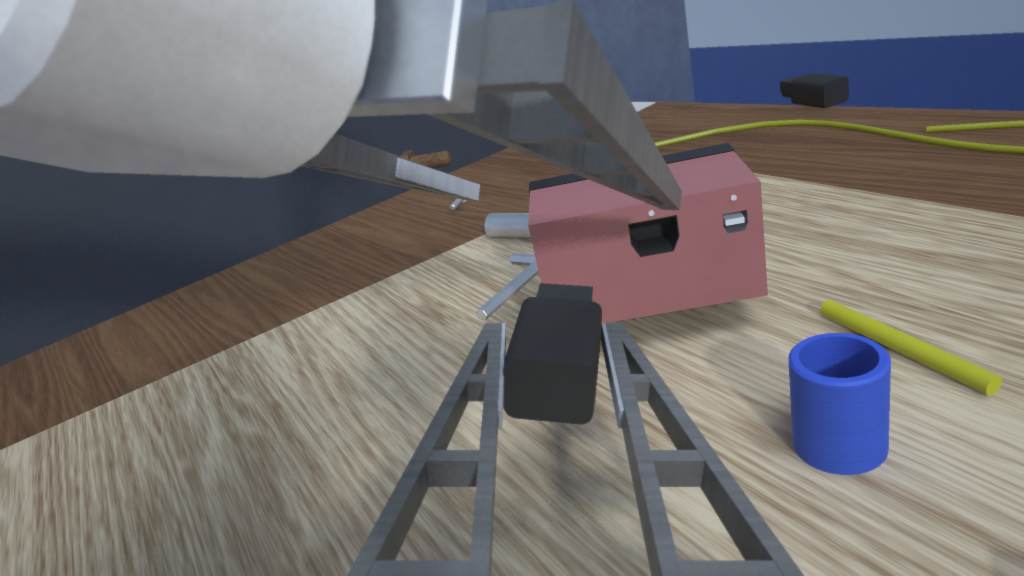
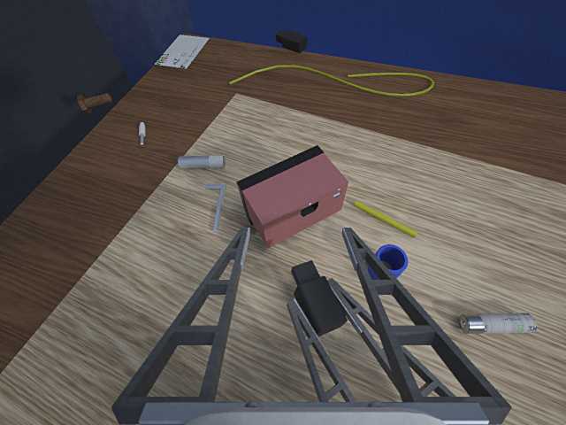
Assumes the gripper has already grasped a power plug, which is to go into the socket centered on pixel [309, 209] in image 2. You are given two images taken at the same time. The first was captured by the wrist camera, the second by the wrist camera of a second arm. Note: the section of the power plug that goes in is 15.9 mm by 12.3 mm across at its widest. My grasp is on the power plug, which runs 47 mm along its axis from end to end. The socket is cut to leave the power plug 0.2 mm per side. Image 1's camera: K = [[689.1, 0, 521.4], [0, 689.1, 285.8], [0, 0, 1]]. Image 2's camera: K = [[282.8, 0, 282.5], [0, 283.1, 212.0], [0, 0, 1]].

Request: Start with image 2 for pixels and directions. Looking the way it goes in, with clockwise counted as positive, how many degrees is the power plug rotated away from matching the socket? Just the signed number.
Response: +12
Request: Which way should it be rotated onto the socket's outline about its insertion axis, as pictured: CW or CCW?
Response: CCW
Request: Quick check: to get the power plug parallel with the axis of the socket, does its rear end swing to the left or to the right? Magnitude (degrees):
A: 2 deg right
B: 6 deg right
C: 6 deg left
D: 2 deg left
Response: B
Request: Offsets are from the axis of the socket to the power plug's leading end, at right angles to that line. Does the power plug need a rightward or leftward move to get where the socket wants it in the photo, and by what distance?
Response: Rightward, 30.8 mm
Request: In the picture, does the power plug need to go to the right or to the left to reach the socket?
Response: It needs to go to the right.
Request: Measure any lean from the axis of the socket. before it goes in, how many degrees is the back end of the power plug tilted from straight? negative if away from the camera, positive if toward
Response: +3°
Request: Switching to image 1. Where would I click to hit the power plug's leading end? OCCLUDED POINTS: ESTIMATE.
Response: (565, 302)
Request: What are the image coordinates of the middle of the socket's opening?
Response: (654, 237)
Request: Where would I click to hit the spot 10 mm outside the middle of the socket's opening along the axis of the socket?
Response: (658, 248)
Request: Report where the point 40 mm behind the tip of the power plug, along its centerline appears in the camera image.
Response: (551, 376)
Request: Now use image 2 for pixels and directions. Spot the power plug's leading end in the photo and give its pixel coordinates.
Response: (300, 267)
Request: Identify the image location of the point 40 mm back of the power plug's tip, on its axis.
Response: (325, 319)
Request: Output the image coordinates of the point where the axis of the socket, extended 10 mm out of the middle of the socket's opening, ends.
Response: (316, 218)
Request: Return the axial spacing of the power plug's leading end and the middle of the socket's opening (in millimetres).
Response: 39.2 mm
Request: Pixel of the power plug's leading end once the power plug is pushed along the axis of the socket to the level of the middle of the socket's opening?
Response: (275, 226)
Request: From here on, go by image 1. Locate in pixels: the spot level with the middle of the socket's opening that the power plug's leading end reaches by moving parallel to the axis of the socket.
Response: (562, 250)
